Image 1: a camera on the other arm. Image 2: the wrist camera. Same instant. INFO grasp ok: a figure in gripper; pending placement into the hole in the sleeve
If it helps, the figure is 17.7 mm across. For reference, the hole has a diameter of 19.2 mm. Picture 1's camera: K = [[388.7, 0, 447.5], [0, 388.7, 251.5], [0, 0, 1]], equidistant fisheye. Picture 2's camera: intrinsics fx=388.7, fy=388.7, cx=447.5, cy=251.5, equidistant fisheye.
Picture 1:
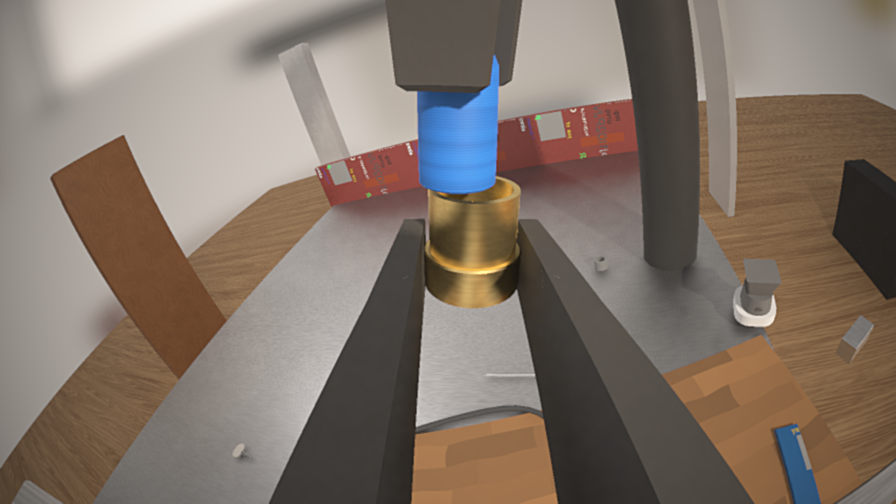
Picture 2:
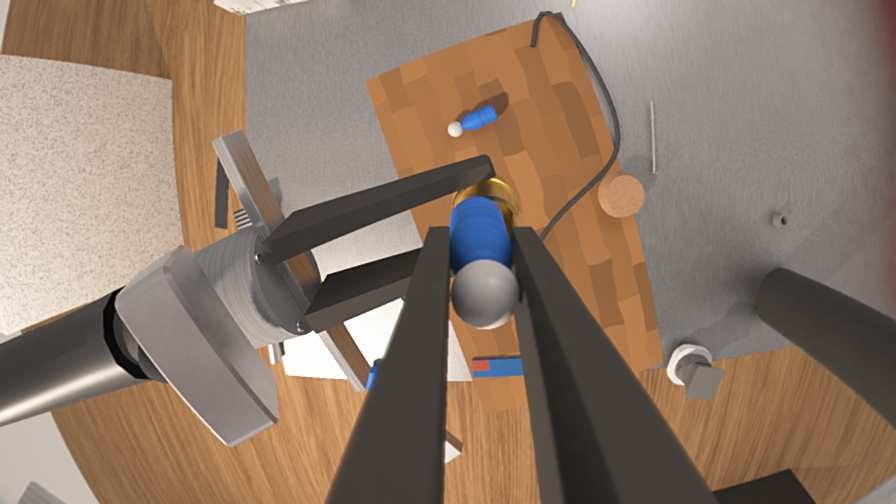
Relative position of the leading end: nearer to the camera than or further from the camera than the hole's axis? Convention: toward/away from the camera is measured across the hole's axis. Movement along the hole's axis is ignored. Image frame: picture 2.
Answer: nearer
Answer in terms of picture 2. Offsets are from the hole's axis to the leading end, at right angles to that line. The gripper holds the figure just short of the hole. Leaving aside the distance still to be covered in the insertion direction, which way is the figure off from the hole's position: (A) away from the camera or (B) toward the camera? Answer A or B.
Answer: B
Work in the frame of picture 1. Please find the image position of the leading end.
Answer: (457, 181)
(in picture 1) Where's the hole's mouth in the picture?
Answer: (474, 187)
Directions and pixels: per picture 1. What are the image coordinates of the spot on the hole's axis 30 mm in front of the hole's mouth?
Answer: (476, 61)
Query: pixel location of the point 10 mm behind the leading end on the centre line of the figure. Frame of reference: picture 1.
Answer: (457, 139)
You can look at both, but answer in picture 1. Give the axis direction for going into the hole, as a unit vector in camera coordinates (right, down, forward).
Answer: [0.00, 0.88, 0.48]
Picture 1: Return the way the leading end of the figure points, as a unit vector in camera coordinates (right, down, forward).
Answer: [0.00, 0.88, 0.48]
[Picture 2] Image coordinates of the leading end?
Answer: (476, 221)
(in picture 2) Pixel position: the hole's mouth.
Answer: (488, 226)
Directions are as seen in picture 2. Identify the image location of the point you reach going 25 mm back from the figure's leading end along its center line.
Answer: (480, 255)
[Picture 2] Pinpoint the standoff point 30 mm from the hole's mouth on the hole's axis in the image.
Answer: (496, 269)
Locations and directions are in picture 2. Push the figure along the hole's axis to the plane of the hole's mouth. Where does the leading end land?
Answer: (476, 218)
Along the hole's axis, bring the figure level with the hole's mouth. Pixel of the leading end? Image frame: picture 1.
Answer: (457, 191)
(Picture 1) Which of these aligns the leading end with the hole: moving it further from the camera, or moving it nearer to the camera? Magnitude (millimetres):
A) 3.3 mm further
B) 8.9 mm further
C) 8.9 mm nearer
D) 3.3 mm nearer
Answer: A
